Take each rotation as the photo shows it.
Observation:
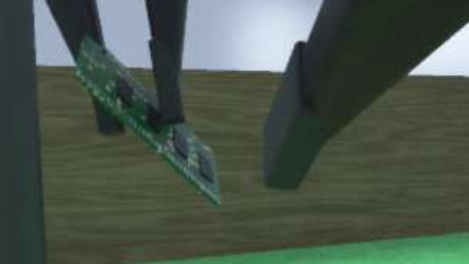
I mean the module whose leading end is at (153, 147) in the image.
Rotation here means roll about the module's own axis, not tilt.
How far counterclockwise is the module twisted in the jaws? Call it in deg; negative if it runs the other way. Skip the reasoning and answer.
32
